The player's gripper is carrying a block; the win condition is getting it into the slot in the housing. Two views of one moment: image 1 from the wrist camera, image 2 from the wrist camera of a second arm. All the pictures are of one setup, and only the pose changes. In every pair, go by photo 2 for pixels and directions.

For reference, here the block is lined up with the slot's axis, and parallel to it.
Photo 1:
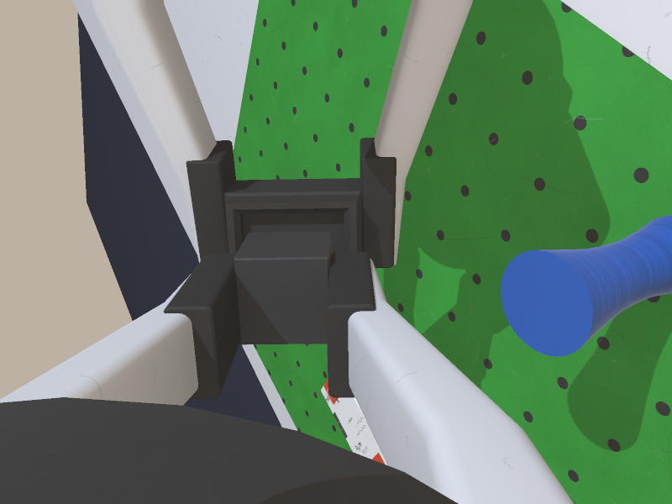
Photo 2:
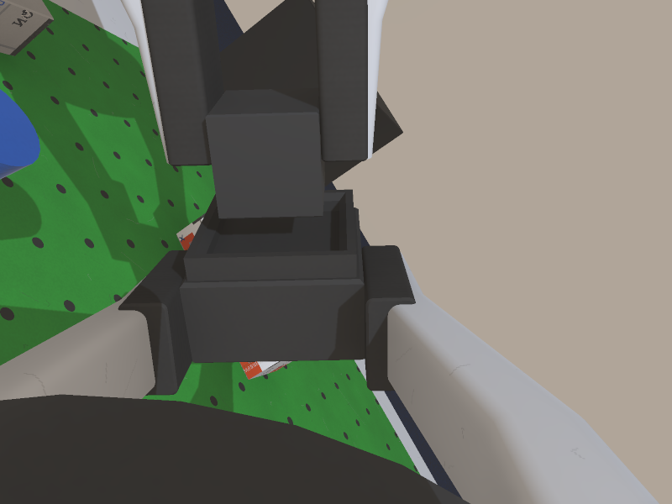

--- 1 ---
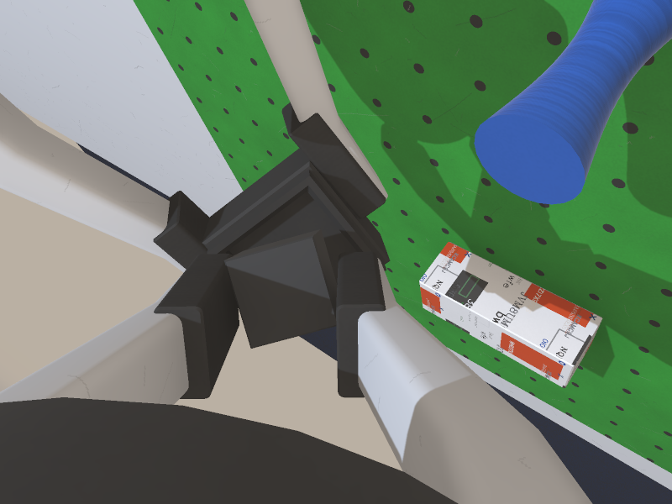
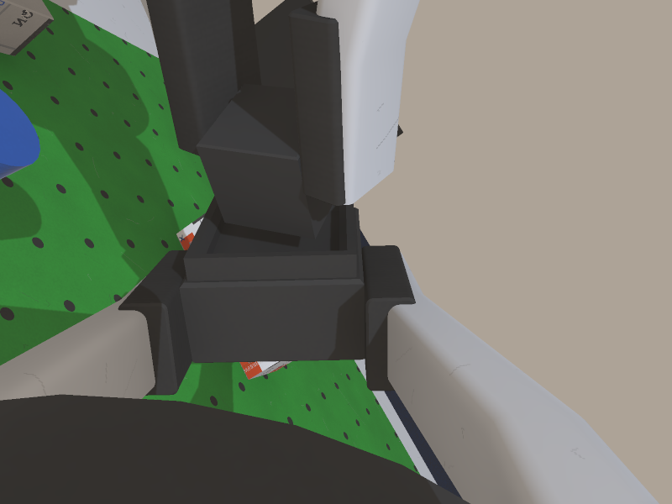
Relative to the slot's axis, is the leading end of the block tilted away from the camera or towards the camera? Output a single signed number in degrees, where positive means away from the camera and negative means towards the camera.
+19
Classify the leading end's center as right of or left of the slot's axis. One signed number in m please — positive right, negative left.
+0.0029
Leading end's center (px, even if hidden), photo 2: (288, 198)
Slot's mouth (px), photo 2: (277, 220)
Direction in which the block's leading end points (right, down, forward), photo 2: [0.12, 0.66, 0.74]
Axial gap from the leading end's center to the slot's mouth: 0.0050 m

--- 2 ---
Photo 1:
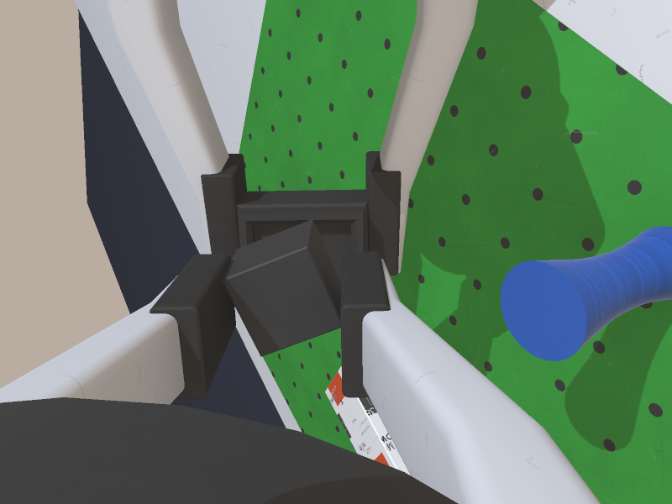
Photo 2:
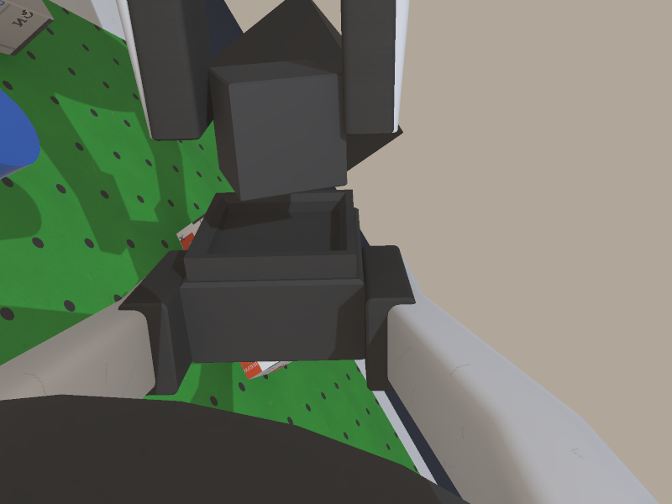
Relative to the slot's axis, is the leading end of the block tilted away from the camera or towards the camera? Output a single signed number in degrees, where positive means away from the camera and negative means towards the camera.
-2
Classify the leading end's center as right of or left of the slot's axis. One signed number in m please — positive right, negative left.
+0.0014
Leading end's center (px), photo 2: (280, 177)
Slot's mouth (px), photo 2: (277, 220)
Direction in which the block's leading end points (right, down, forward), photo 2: [0.03, 0.90, 0.44]
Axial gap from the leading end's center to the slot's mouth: 0.0126 m

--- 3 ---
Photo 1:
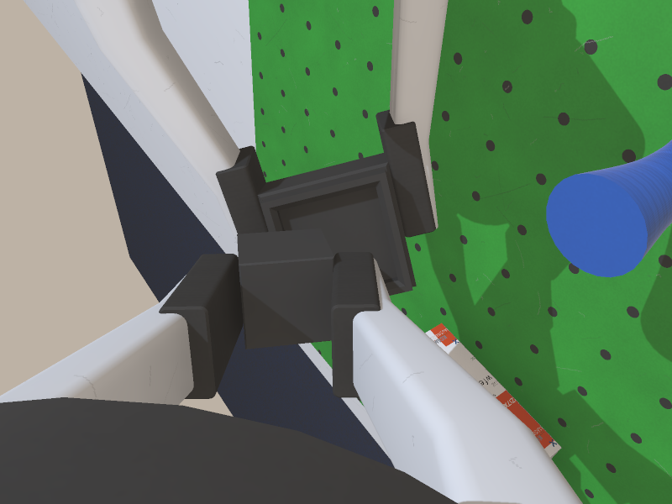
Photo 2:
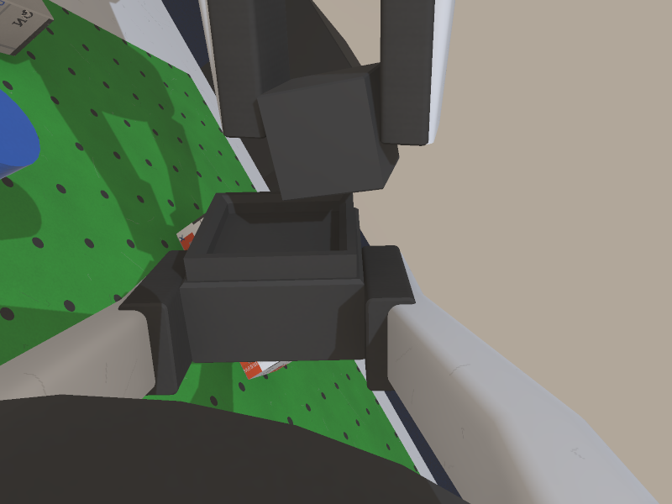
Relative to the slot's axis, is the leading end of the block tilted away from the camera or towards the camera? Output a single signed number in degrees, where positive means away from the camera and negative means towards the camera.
-6
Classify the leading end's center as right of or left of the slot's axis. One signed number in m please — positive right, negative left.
+0.0159
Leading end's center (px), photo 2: (344, 179)
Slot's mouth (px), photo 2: (277, 220)
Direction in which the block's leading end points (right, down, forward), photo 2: [0.20, 0.91, 0.37]
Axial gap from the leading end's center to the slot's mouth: 0.0100 m

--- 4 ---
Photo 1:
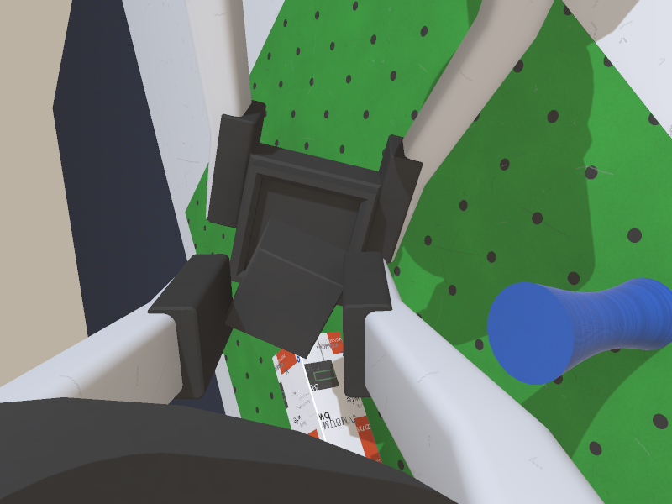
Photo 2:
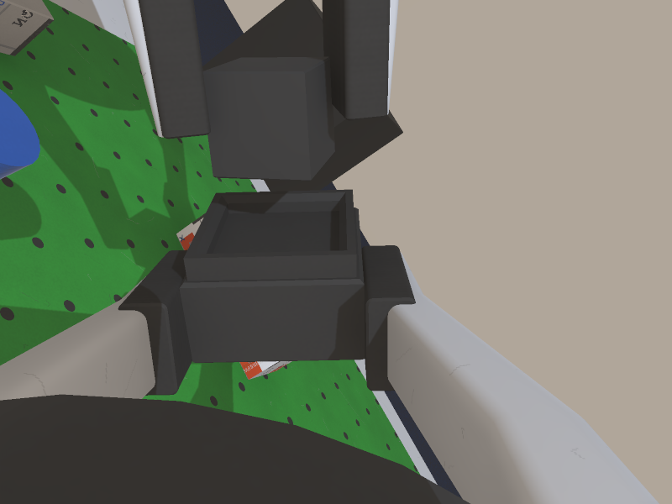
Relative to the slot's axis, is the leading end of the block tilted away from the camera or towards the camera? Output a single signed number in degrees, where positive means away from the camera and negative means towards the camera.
-3
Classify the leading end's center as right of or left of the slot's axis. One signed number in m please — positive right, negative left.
+0.0010
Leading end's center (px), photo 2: (277, 164)
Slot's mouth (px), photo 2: (277, 220)
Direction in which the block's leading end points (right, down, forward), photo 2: [0.04, 0.90, 0.43]
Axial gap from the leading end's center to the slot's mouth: 0.0121 m

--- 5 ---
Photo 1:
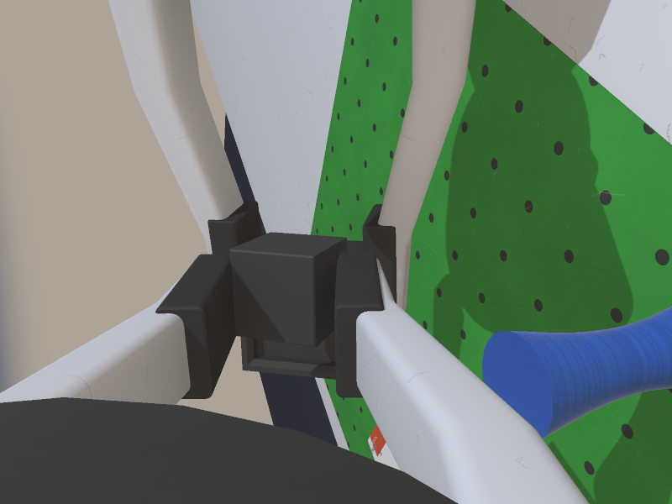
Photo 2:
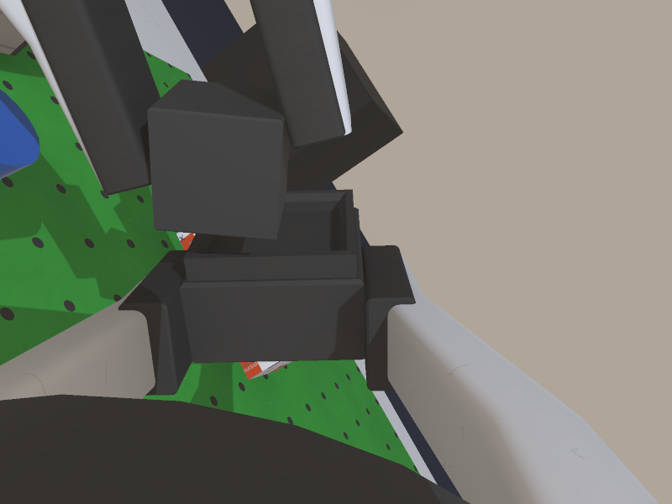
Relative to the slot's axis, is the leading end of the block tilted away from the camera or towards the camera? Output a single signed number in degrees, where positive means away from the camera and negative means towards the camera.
+2
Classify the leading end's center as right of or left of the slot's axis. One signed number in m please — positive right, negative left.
-0.0109
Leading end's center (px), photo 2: (226, 211)
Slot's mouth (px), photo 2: (277, 220)
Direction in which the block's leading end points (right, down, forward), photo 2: [-0.10, 0.88, 0.47]
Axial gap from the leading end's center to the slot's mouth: 0.0106 m
